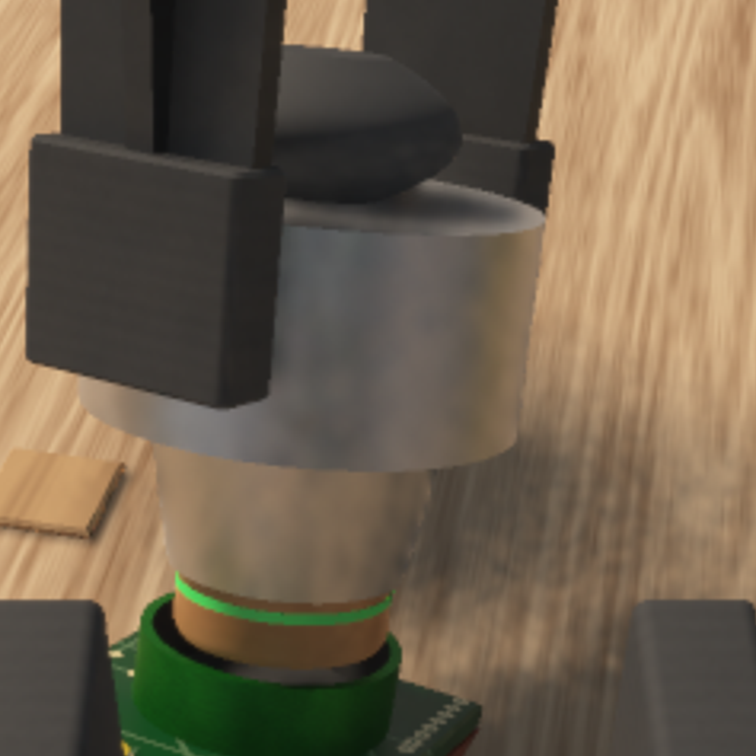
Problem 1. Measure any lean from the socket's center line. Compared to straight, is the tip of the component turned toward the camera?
Yes
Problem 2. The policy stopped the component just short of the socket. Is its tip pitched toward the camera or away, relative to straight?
Its tip is pitched toward the camera.
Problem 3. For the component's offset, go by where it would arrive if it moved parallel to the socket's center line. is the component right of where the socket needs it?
yes
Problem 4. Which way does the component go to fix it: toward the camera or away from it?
Away from the camera, 2.9 mm.
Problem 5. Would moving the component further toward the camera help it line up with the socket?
No
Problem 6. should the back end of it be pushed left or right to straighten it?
right
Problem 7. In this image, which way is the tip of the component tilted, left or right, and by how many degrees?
Right, 3 degrees
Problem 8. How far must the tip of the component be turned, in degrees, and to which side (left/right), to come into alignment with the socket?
3 degrees, left
